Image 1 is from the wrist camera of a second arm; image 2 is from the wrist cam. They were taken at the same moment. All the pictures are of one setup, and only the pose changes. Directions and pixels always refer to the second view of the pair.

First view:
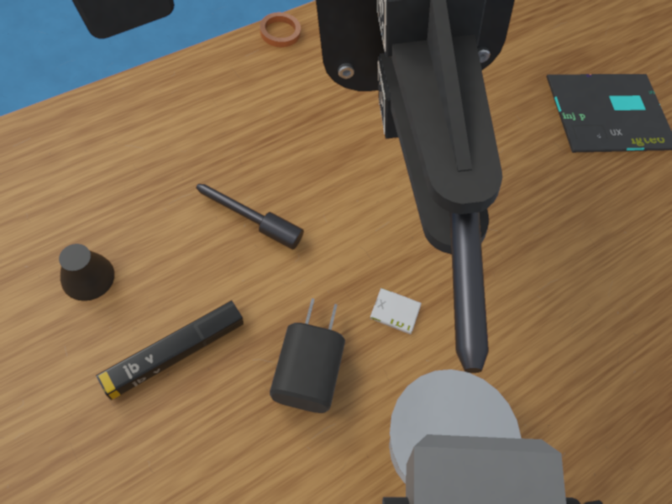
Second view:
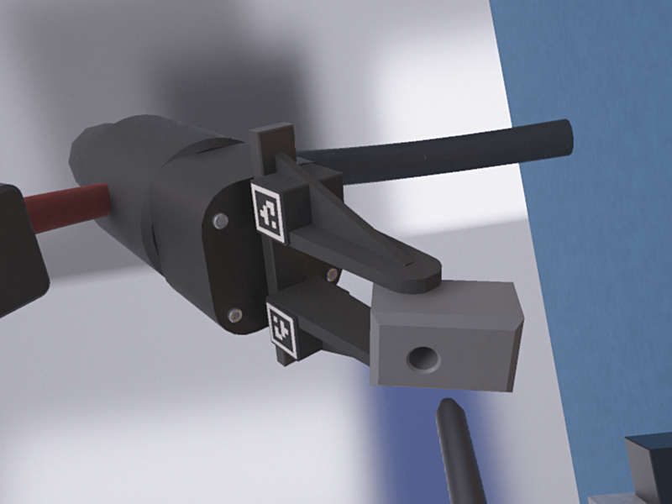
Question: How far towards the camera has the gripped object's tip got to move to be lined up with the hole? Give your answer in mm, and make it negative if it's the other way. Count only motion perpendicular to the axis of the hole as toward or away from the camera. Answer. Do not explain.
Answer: 0.8
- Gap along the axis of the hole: 14.3 mm

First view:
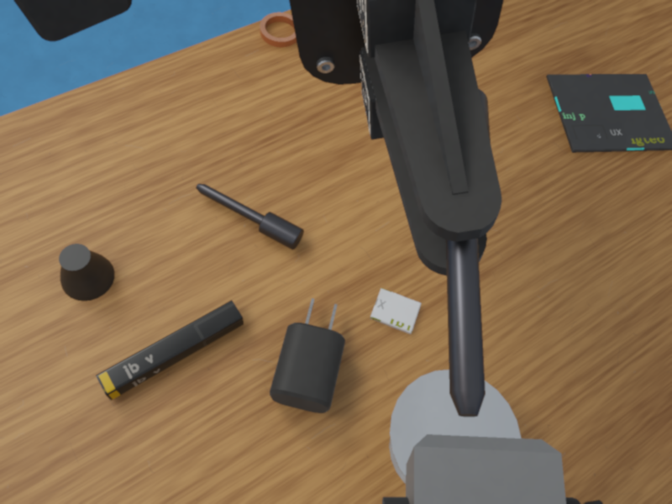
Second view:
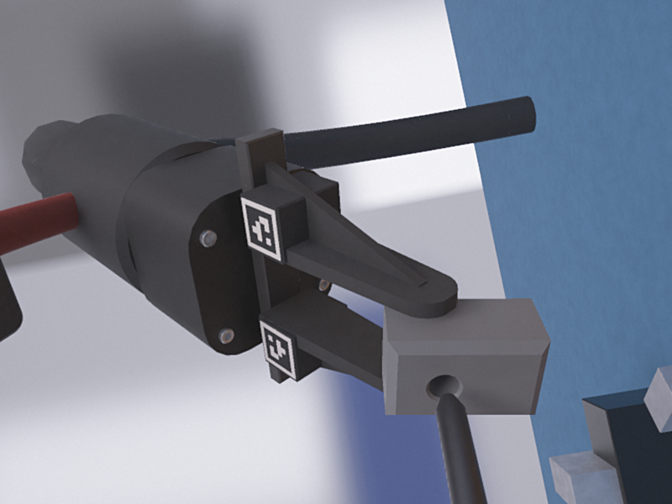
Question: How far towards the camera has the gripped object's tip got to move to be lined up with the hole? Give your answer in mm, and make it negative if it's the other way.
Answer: -1.6
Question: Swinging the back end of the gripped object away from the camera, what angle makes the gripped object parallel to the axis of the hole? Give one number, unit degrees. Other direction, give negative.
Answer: 0
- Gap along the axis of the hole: 4.9 mm
